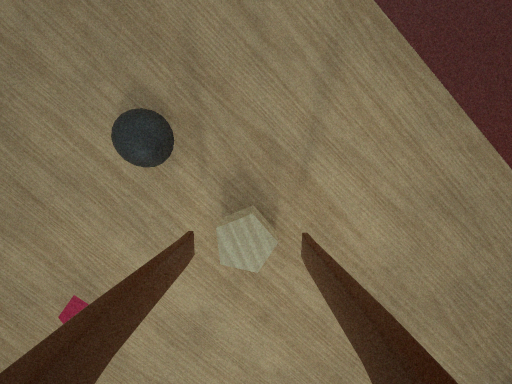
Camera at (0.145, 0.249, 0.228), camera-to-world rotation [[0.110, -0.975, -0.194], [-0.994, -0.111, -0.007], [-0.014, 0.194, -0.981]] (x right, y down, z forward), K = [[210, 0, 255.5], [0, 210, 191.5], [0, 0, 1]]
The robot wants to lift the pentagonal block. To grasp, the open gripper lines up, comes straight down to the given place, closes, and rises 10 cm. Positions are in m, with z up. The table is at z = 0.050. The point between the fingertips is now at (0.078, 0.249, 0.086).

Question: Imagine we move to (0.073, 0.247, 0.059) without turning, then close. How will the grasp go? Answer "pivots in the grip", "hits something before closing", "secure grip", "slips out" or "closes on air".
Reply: secure grip
